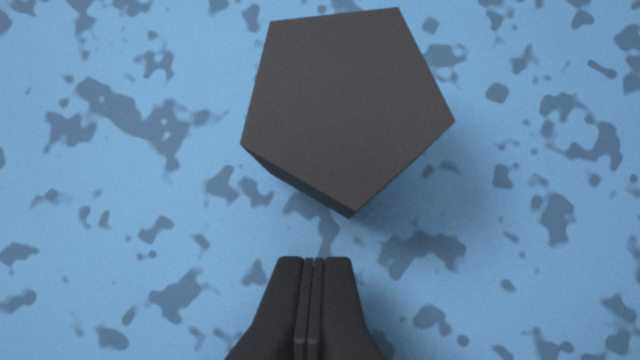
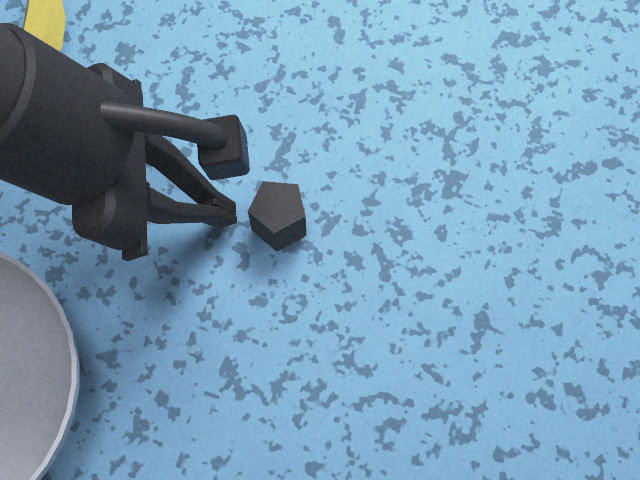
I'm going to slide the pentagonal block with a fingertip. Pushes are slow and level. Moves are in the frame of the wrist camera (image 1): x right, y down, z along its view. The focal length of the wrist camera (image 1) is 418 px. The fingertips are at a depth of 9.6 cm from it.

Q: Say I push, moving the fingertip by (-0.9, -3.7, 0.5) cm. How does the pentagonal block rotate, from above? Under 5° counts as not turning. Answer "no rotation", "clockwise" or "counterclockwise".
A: clockwise
